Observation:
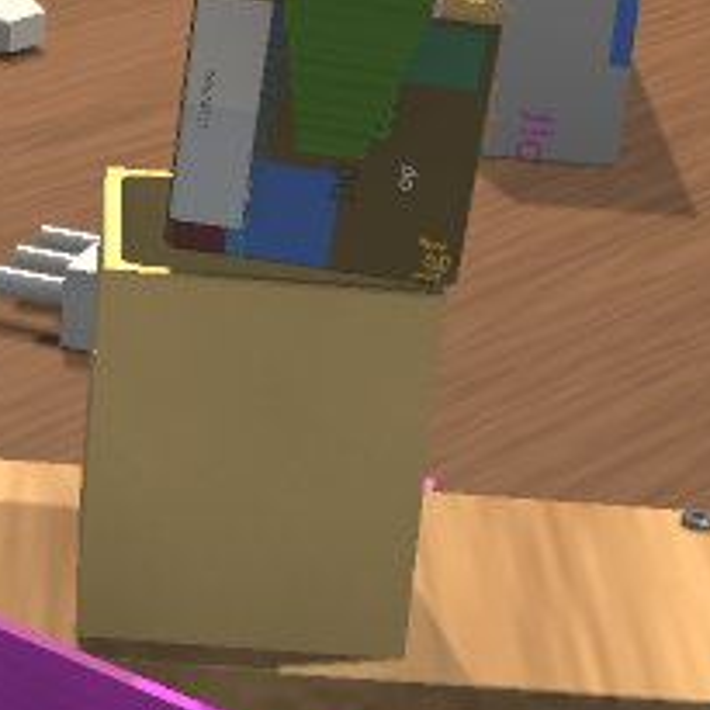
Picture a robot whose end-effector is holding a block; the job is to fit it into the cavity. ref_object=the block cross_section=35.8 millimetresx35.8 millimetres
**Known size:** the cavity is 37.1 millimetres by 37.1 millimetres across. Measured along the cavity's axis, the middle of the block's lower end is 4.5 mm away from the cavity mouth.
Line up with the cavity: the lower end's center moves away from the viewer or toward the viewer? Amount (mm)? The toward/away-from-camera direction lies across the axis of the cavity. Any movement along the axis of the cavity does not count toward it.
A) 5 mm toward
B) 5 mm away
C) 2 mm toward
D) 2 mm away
B
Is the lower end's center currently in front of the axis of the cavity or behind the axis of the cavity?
In front
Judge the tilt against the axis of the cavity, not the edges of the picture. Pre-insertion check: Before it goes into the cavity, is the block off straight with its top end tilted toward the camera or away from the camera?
Its top end is tilted 6° toward the camera.
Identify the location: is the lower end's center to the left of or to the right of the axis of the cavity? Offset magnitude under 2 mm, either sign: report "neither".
Right
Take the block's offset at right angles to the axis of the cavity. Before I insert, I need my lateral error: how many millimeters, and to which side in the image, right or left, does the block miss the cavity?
5 mm, right
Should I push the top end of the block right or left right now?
Left
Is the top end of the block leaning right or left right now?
Right
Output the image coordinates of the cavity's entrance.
x=269, y=229
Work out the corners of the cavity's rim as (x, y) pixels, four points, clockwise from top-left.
x=121, y=173, x=407, y=196, x=426, y=288, x=121, y=264
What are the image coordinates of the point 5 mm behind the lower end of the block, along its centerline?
x=318, y=172
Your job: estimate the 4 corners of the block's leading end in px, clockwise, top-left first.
x=180, y=137, x=450, y=175, x=452, y=287, x=166, y=247
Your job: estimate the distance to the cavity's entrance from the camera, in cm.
50.3 cm
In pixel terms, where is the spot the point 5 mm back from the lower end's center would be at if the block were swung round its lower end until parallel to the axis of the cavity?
x=316, y=170
